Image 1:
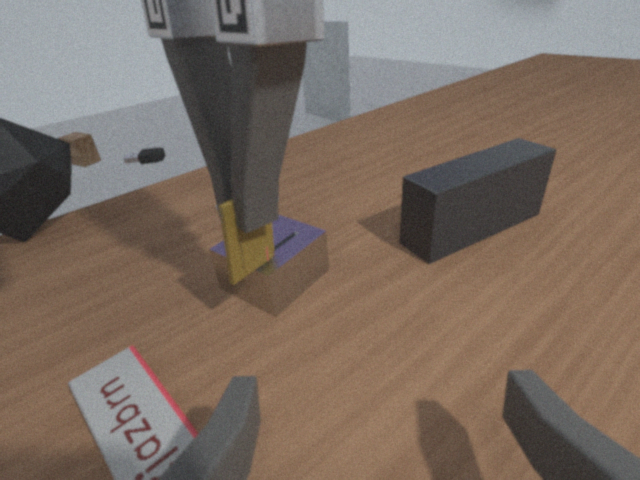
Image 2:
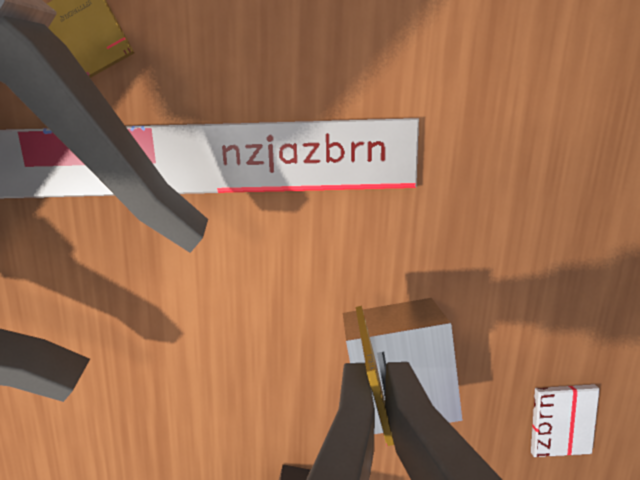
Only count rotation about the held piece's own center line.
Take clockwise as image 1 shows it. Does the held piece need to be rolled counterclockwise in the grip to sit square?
No
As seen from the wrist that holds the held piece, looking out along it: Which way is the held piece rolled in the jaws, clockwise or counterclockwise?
Counterclockwise
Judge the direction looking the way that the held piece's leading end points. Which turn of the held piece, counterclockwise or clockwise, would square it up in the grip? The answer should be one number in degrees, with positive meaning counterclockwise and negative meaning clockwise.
-13
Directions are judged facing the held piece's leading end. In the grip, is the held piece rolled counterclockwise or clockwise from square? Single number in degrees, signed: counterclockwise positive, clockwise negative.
-13
